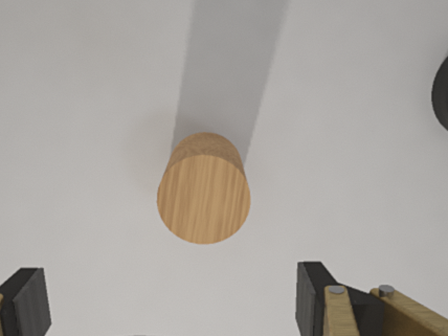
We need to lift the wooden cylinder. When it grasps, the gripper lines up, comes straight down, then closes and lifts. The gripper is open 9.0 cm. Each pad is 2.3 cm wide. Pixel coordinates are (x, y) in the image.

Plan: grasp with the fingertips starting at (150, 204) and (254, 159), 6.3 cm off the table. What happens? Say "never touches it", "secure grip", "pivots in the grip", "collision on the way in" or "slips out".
secure grip
